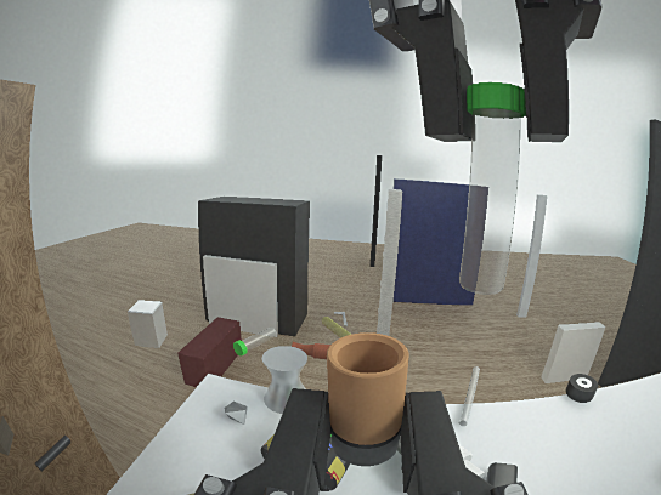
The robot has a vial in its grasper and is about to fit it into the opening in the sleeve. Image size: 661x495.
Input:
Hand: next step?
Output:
Swing the vial's rear end 2° to the left, pivoting on its tip. Shift the vial 30.5 mm to the left and 19.2 mm nearer to the camera. Then slide it straight in.

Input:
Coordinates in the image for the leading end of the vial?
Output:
(481, 286)

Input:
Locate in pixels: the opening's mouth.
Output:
(367, 352)

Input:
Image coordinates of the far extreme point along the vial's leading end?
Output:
(478, 279)

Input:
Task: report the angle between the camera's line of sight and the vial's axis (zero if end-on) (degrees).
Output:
69

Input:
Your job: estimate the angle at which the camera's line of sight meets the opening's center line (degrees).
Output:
57

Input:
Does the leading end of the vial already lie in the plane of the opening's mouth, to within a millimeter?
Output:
no

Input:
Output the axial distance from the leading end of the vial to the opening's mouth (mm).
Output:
14.1

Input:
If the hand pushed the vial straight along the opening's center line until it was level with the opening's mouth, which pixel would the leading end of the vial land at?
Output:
(475, 327)
